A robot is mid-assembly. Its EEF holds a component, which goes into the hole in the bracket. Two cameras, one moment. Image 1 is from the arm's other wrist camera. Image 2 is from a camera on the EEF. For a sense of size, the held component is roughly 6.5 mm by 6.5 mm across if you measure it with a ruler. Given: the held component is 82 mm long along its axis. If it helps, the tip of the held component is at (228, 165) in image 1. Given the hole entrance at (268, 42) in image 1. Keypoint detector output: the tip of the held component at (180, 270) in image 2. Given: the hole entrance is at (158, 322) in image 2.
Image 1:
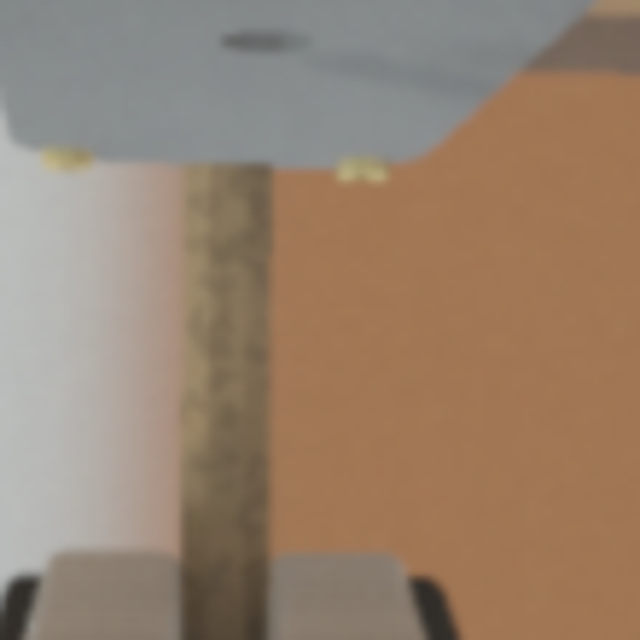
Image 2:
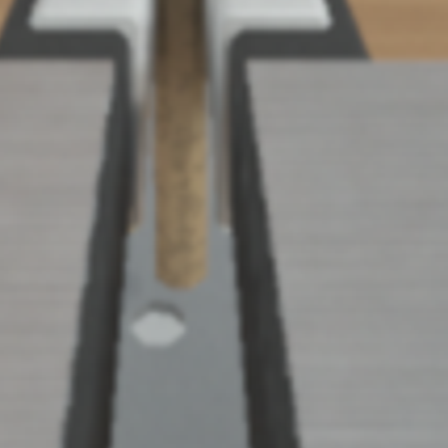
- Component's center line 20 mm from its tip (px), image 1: (225, 437)
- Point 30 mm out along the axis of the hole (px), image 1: (260, 448)
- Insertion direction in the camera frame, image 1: [0.02, -1.00, 0.06]
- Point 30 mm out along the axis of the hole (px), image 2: (159, 139)
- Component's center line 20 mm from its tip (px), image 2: (180, 136)
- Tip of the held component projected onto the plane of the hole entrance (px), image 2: (179, 323)
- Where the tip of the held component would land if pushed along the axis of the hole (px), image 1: (230, 40)

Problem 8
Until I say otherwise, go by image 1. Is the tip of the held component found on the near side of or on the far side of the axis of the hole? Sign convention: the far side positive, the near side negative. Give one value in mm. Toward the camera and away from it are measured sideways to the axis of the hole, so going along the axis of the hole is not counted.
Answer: 0

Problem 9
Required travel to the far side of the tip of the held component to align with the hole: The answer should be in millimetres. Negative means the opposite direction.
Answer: 0

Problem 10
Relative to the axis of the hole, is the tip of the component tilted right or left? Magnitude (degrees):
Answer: Left, 1°

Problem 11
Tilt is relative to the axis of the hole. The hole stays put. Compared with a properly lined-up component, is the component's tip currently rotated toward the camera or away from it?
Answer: The tip is rotated 5° toward the camera.

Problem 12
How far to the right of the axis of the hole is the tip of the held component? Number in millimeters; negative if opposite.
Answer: -3

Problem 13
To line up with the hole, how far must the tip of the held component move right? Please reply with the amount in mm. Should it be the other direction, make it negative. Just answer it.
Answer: 3
